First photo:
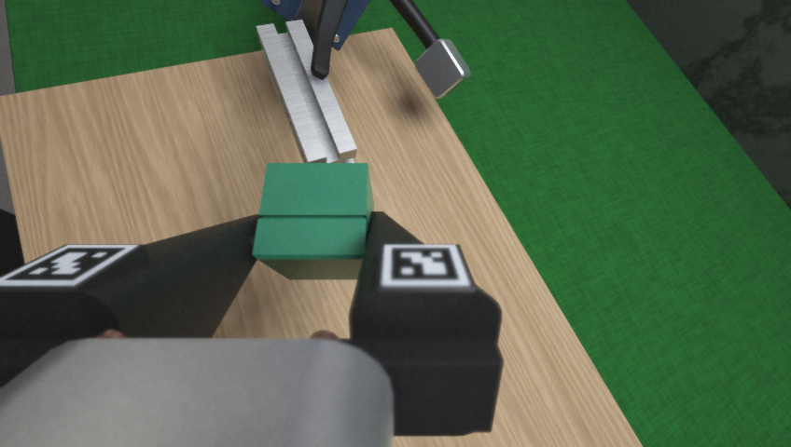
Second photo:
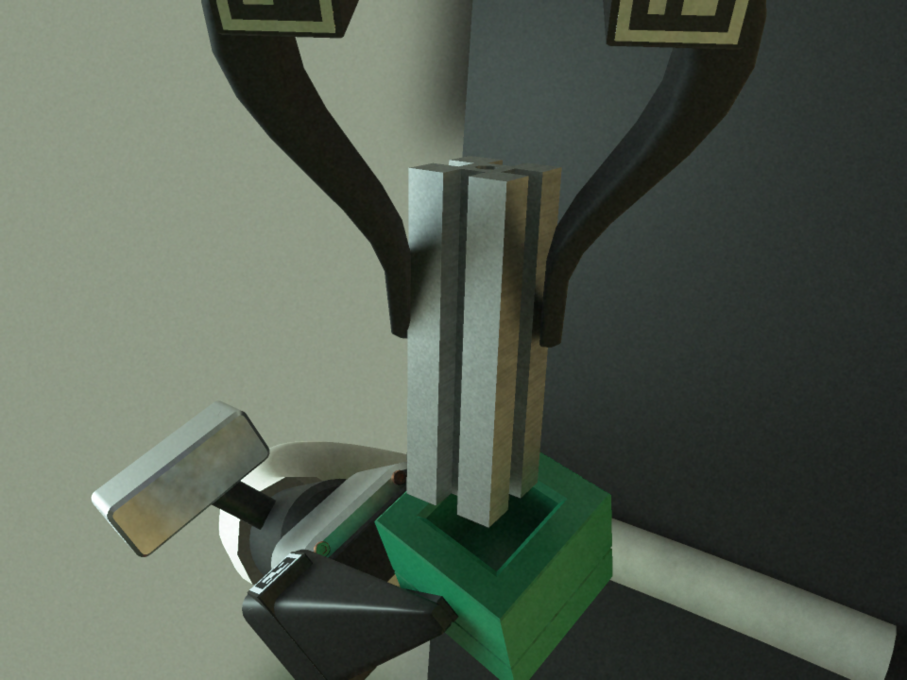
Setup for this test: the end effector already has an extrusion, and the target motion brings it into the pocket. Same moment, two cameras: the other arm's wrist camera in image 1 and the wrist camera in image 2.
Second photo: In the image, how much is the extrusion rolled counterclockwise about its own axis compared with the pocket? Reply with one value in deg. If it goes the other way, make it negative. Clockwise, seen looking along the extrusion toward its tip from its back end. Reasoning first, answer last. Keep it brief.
Across its tip, its midline runs from x=434, y=472 to x=514, y=503
Matched to the pocket, that would run from x=440, y=469 to x=509, y=507
So it's rolled about 11° counterclockwise
Final answer: +11
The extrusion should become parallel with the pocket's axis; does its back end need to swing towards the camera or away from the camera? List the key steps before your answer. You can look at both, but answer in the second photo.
If it were straight, the extrusion would be seen about 36° from end-on
It's seen about 57° from end-on
Its back end leans 57 - 36 = 21° away from the camera, so its tip points towards the camera
Final answer: towards
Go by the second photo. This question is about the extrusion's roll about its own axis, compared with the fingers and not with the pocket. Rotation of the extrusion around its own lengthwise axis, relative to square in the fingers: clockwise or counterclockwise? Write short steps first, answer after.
Across its tip, its midline runs from x=434, y=472 to x=514, y=503
Square in the fingers, that would run from x=426, y=484 to x=520, y=491
So it's rolled about 28° clockwise
Final answer: clockwise
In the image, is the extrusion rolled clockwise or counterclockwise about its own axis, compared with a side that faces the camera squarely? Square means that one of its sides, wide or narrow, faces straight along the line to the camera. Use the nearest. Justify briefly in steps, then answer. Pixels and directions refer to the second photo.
Across its tip, its midline runs from x=434, y=472 to x=514, y=503
Square to the camera, that would run from x=426, y=485 to x=520, y=490
So it's rolled about 31° clockwise
Final answer: clockwise
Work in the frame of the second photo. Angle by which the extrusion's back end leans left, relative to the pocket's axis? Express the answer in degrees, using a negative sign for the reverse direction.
-13
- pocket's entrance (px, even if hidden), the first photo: x=327, y=185
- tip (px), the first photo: x=332, y=166
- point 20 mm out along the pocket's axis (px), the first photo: x=330, y=145
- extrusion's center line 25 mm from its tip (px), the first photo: x=313, y=117
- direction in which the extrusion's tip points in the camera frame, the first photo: [0.39, 0.90, -0.20]
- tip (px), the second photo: x=473, y=487
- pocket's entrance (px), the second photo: x=491, y=507
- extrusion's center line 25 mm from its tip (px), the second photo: x=477, y=380
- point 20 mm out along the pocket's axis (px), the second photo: x=479, y=450
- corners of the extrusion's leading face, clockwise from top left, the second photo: x=406, y=493, x=459, y=454, x=537, y=482, x=488, y=527
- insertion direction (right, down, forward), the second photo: [0.15, 0.72, 0.67]
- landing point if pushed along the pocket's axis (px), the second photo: x=478, y=509
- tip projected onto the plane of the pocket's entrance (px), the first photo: x=331, y=183
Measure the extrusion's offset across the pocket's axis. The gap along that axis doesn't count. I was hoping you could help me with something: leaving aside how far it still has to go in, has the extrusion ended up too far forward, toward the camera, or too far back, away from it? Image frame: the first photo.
forward
